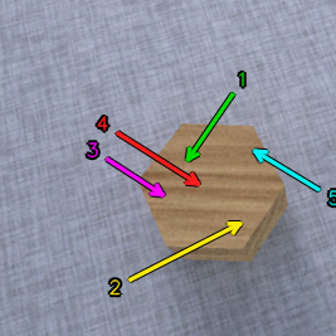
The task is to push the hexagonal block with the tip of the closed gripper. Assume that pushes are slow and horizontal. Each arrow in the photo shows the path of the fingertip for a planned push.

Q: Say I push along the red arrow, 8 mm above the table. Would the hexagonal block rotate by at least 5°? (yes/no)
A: no
